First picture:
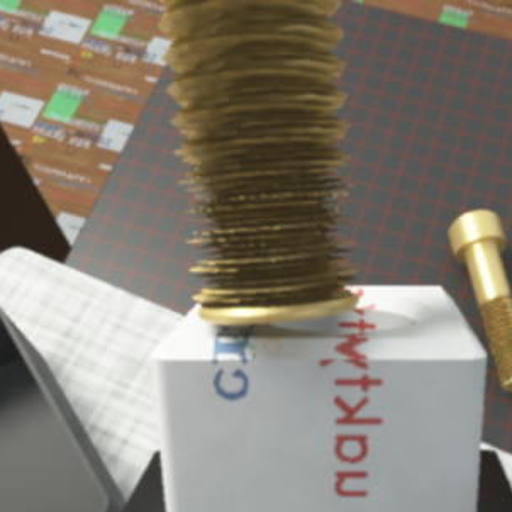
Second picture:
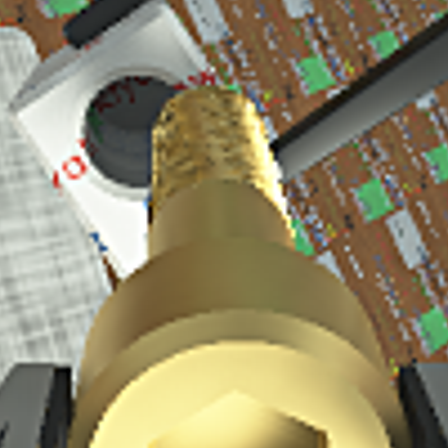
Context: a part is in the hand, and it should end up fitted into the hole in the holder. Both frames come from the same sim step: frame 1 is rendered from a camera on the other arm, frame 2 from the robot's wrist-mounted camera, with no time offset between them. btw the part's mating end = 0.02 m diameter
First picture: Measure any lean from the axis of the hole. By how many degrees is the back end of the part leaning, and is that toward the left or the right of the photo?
4°, toward the left.
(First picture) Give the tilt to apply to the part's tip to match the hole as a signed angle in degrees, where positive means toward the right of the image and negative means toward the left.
-4°
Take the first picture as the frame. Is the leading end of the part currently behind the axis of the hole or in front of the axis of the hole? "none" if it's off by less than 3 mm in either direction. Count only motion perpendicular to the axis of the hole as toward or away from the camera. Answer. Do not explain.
In front
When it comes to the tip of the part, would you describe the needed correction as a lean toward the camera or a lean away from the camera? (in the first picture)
Away
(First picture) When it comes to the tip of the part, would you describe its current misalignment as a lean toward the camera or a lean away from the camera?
Toward
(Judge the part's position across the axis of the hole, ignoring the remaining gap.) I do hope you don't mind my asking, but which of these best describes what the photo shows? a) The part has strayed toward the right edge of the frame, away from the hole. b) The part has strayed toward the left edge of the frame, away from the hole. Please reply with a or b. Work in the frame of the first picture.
b
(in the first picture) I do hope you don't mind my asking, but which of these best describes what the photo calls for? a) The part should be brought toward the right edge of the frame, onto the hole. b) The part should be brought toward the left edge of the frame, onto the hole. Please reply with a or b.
a
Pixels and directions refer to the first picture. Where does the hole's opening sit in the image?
(341, 309)
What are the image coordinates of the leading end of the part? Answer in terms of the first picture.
(279, 312)
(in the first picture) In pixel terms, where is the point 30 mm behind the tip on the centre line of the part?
(253, 37)
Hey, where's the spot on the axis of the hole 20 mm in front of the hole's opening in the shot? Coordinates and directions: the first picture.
(340, 149)
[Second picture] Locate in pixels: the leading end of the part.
(209, 137)
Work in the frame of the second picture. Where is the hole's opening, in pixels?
(138, 133)
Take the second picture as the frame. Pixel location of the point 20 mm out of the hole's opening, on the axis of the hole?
(140, 155)
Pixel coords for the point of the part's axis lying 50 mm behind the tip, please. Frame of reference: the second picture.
(219, 244)
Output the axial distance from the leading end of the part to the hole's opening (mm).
1.9 mm
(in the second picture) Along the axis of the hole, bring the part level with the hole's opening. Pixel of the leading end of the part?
(209, 135)
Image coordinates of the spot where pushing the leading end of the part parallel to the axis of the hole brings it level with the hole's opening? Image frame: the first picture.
(280, 327)
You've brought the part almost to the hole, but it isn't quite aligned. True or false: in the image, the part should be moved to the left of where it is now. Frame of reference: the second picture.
True
